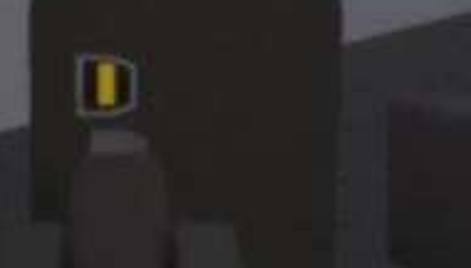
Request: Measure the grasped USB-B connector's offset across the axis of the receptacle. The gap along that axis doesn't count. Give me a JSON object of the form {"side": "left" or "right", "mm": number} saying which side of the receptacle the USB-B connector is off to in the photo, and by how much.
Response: {"side": "right", "mm": 2.5}
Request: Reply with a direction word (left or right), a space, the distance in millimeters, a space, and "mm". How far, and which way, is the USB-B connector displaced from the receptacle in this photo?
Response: right 2.5 mm
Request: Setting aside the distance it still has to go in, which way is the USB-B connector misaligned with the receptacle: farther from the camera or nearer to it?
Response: Farther
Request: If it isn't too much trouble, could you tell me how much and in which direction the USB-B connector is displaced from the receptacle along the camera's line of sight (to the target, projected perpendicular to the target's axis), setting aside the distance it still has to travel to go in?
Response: 2.4 mm away from the camera
